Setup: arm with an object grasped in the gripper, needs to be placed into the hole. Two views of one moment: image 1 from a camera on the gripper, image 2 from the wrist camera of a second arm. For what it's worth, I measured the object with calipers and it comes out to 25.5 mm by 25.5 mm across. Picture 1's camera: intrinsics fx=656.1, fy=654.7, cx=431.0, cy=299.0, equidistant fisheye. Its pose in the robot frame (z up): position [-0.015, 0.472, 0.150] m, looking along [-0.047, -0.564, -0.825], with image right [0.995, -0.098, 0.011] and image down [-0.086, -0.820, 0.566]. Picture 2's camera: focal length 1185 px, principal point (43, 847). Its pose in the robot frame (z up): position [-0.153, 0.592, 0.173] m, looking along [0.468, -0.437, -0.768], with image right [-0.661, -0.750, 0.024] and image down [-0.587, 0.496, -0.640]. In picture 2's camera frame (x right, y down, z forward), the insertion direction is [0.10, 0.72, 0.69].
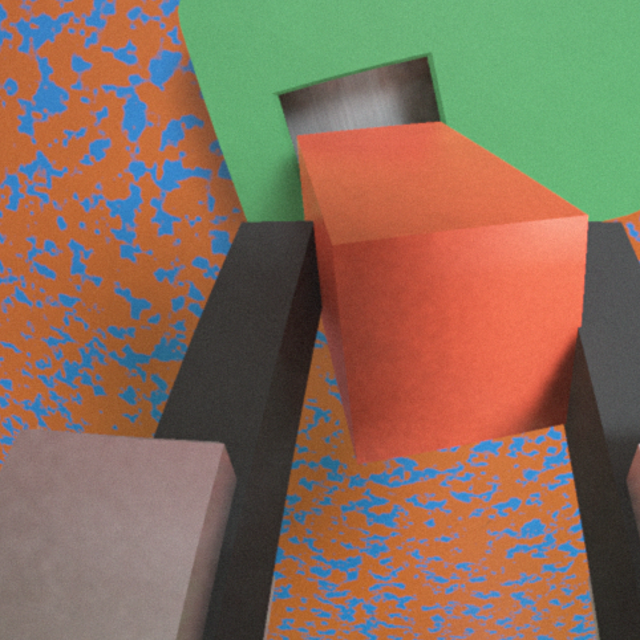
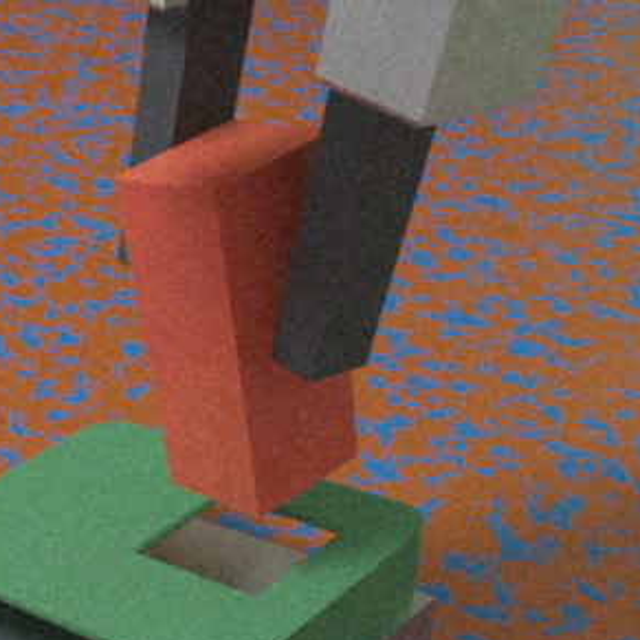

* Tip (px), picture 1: (374, 197)
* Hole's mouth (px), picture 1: (370, 145)
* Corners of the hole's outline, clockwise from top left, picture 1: (277, 96), (428, 57), (456, 192), (318, 228)
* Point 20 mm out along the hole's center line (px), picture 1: (381, 183)
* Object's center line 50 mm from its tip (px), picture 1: (451, 318)
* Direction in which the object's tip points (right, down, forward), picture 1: [-0.25, -0.41, 0.88]
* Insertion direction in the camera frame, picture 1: [-0.18, -0.53, 0.83]
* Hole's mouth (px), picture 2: (237, 539)
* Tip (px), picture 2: (262, 469)
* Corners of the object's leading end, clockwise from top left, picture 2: (170, 483), (264, 425), (357, 455), (259, 518)
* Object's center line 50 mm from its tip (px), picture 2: (226, 196)
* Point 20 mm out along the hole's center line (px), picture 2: (239, 444)
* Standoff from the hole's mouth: 13.2 mm
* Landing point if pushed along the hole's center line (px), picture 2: (260, 530)
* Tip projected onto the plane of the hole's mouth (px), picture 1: (367, 171)
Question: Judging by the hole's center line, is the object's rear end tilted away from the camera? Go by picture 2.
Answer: No
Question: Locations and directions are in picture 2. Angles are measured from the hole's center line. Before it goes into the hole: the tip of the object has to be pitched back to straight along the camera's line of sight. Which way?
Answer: Toward the lens
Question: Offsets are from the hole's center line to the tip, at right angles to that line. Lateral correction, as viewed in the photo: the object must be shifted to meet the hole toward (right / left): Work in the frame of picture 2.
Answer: Left
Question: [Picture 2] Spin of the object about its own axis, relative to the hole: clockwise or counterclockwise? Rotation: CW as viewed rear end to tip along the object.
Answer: Clockwise
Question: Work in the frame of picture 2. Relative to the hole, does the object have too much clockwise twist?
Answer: Yes.
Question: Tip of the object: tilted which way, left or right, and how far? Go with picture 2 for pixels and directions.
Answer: 8° to the right
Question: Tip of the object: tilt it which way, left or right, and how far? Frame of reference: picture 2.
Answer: 8° to the left
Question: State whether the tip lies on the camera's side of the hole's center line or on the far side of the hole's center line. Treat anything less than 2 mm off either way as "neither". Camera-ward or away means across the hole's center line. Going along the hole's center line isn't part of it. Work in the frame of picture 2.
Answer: Far side
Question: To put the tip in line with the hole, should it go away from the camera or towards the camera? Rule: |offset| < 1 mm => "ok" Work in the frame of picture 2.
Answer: Towards
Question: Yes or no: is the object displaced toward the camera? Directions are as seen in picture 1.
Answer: No
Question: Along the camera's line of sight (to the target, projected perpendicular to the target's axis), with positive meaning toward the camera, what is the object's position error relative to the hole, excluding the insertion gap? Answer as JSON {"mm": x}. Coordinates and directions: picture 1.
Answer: {"mm": -5.1}
